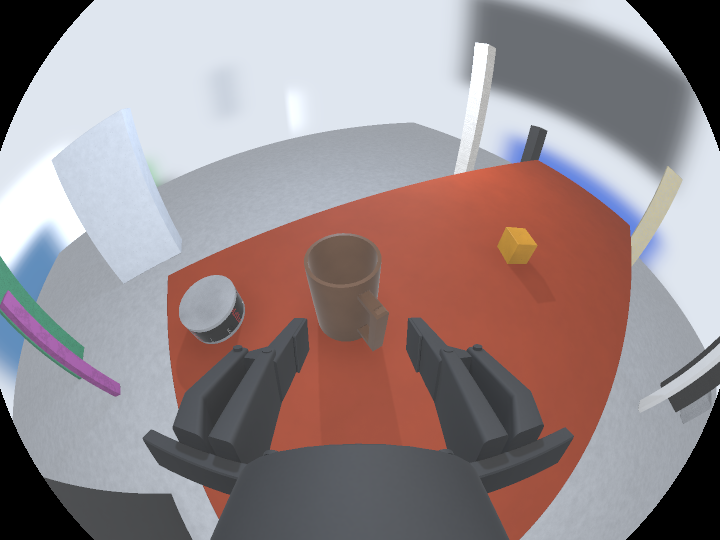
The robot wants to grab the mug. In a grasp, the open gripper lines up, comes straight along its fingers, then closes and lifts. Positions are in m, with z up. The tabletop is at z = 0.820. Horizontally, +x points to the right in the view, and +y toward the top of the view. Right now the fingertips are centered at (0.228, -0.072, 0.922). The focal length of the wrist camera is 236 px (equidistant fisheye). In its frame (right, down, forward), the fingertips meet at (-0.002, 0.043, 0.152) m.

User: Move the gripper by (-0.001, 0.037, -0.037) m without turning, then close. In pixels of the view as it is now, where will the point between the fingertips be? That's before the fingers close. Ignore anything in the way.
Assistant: (356, 316)

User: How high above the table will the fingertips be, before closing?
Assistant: 0.066 m

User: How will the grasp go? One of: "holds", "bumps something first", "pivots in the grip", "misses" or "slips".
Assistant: holds

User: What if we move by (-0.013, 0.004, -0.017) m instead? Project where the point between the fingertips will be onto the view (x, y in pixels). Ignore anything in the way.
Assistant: (339, 340)

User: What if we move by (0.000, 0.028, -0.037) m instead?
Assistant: (357, 325)
